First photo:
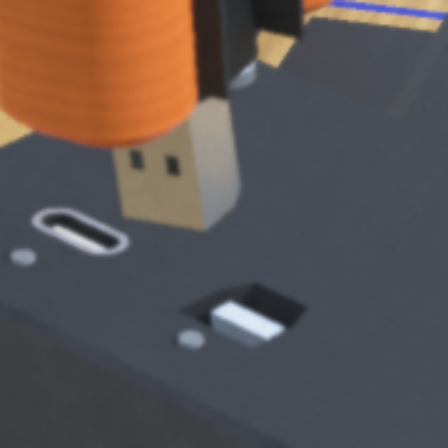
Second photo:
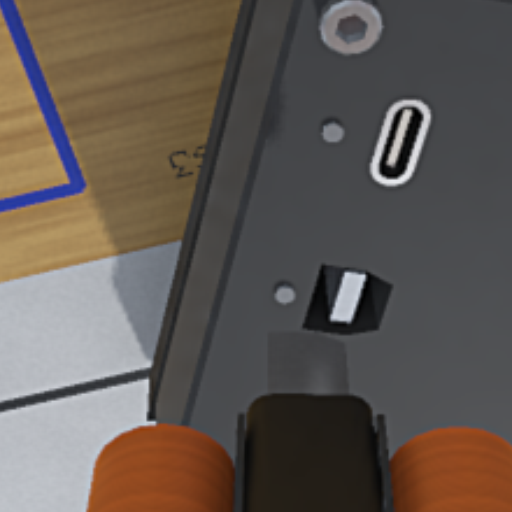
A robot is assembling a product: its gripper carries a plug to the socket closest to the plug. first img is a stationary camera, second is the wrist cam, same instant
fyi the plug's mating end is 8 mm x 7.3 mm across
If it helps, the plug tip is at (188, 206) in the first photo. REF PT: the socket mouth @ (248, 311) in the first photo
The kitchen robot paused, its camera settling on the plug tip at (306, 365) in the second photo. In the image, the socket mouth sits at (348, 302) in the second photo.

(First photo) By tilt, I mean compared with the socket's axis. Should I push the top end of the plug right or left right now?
Right
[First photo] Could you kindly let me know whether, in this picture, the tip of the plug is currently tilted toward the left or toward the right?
The tip is tilted toward the right.
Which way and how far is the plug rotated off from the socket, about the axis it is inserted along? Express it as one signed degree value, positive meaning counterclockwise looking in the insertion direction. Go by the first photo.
+12°
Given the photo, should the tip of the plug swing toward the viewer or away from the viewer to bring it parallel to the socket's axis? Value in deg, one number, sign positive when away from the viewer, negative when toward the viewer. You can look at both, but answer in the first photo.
1
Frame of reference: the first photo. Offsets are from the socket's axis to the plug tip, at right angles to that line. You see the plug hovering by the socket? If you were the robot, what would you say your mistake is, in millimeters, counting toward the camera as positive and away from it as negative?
+3.2 mm
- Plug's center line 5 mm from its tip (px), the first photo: (180, 150)
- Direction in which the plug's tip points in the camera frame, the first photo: [0.14, 0.95, 0.28]
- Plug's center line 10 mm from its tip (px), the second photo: (308, 436)
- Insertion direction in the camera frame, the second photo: [-0.06, -0.44, 0.90]
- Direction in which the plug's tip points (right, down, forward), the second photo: [-0.01, -0.33, 0.94]
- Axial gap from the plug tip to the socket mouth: 1.15 cm
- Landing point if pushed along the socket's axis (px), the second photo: (298, 285)
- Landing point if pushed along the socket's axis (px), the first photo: (190, 331)
